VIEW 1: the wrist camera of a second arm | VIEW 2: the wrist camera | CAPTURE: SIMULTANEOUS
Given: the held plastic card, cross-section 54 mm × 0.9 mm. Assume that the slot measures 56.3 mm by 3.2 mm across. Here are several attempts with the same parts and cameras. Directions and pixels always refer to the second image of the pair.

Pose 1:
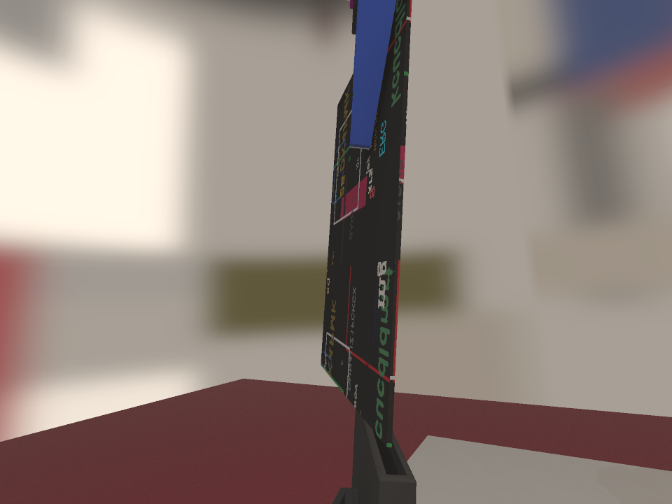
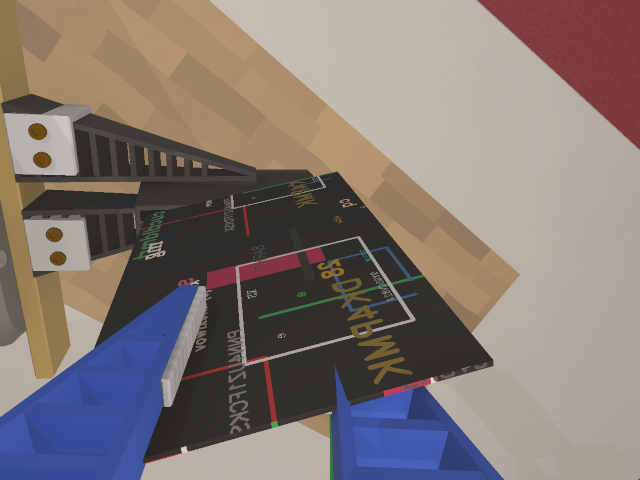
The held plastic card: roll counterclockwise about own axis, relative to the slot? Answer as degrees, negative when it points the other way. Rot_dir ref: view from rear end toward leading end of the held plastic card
14

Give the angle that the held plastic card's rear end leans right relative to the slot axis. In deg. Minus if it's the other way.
-4

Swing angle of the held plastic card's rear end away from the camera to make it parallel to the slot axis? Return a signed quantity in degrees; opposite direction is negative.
1

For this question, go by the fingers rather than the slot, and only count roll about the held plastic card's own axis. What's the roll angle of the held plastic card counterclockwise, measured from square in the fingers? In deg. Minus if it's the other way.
14

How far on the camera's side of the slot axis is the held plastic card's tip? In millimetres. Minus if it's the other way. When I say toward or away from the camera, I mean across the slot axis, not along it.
7.1

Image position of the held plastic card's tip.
[244, 193]

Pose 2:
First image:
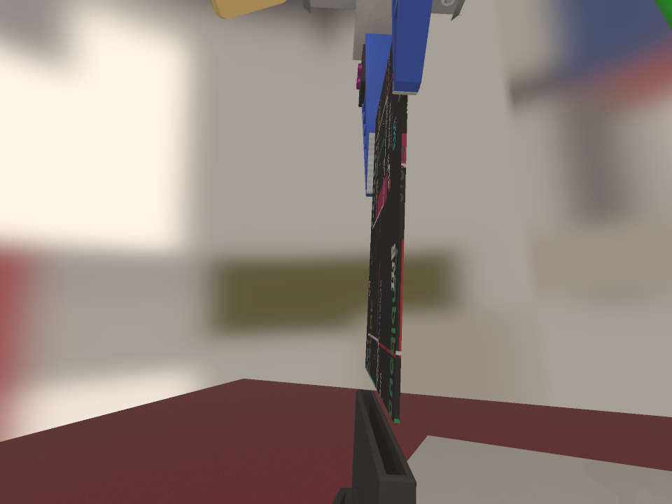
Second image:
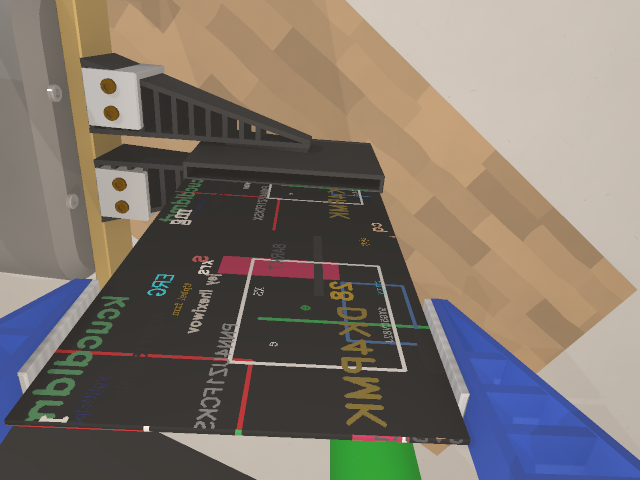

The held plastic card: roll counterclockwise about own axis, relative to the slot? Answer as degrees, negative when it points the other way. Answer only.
0

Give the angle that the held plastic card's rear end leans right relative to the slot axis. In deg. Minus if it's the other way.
0

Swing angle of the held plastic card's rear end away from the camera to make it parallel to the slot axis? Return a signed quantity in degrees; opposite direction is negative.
0

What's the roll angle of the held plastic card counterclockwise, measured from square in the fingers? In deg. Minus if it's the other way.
0

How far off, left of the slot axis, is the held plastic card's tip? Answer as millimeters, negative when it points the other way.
0.0

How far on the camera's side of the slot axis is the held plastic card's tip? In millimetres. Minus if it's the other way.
0.0

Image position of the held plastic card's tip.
[282, 186]

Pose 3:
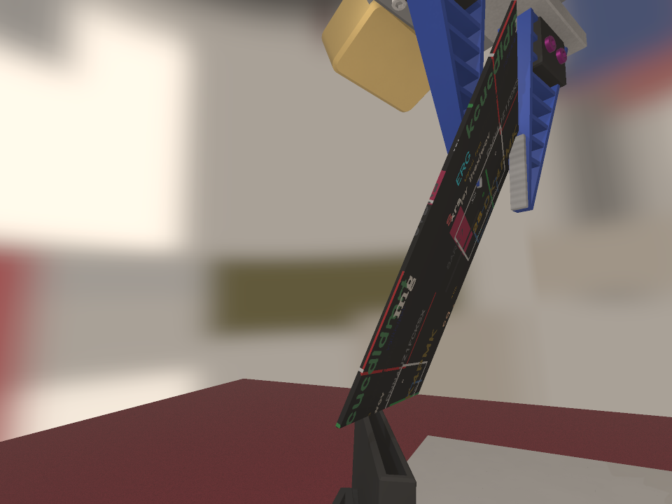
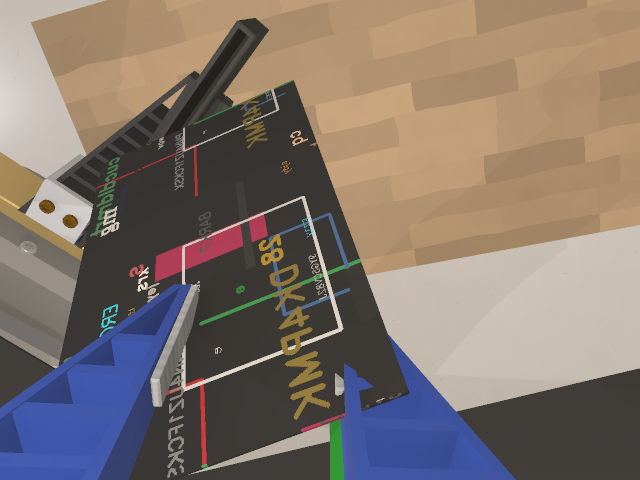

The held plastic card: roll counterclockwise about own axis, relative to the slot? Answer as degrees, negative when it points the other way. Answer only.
-29

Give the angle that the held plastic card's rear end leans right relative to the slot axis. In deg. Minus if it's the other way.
11

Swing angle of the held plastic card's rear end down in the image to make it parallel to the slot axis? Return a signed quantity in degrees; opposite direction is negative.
-17

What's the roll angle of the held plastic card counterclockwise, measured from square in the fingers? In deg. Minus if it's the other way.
24

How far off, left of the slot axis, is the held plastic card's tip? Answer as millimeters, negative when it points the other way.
-4.7

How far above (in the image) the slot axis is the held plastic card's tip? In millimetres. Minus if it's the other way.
0.4

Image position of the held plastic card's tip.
[196, 123]
